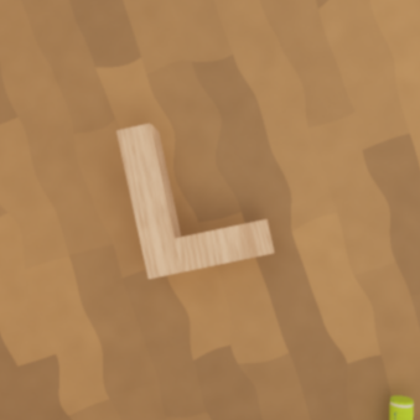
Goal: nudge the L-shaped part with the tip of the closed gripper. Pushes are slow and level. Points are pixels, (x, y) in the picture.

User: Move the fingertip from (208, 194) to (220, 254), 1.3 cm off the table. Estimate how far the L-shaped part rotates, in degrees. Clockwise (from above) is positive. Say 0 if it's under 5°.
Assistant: 15
